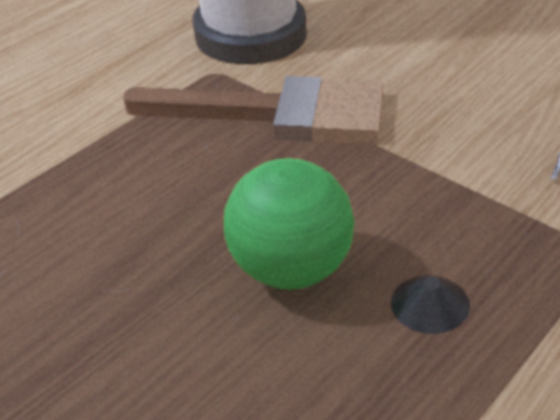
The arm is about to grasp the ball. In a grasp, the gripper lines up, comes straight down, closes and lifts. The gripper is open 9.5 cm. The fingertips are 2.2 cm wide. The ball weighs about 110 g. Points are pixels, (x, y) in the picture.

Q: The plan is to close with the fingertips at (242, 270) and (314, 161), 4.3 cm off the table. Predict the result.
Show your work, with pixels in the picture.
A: Way in: clear.
The fingers overlap it by 2.8 cm from their tips.
Width at the pads: 6.8 cm
Once gripped, the pads press on it about 10° from head-on.
Weight: about 110 g
Center of mass: (289, 224), 0.4 cm horizontally from the middle of where it's gripped
The pads can hold that.
Answer: It's held firmly, and lifts cleanly.
